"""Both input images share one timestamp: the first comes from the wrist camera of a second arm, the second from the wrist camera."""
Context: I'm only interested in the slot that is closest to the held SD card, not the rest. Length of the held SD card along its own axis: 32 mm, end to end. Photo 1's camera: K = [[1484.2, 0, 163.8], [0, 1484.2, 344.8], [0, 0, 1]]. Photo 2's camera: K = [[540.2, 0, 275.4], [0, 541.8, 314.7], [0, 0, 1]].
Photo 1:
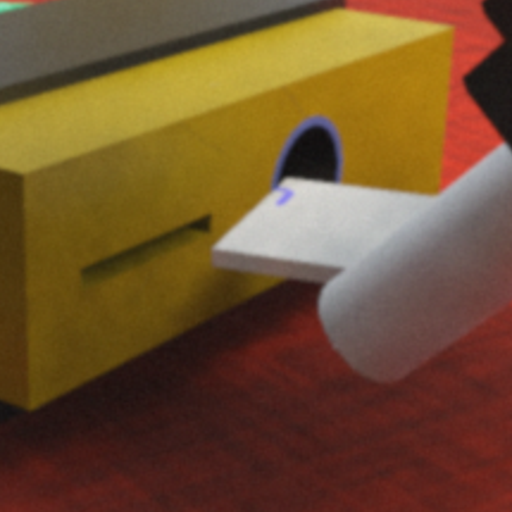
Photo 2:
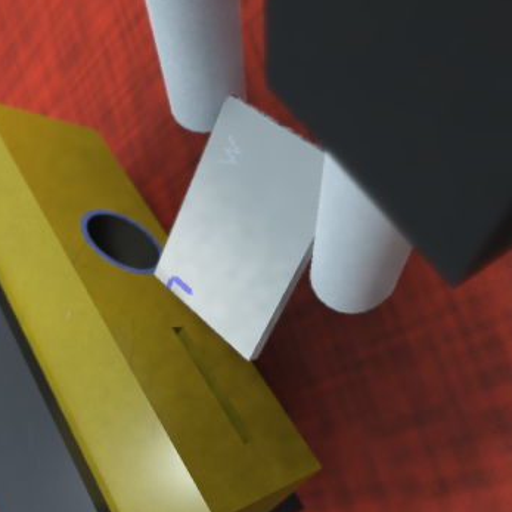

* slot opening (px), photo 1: (149, 250)
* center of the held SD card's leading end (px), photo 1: (250, 219)
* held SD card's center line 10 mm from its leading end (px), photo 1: (332, 230)
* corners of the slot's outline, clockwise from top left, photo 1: (80, 268), (211, 212), (210, 234), (80, 292)
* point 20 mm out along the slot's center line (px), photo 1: (292, 291)
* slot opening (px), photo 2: (212, 381)
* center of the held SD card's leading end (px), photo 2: (202, 315)
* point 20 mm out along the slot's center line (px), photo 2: (281, 304)
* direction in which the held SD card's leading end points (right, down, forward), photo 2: [-0.43, 0.81, 0.39]
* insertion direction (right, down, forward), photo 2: [-0.59, 0.65, 0.48]
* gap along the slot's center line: 9 mm
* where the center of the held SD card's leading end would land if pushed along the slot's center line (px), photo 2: (174, 350)
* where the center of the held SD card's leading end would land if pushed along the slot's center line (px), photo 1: (187, 203)

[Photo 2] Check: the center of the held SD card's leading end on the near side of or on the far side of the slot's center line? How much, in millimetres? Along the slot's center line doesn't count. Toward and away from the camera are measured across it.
0 mm

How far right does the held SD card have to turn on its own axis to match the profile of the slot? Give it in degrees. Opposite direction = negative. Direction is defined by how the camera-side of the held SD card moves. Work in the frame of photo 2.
-3

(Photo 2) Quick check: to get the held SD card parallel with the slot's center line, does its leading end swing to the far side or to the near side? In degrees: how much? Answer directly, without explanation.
far side, 6°

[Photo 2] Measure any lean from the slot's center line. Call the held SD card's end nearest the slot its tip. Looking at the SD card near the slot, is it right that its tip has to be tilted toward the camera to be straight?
No

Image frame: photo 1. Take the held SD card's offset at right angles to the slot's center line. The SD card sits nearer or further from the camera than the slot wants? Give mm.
Further, 5 mm.

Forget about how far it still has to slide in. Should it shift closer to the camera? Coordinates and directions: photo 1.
Yes
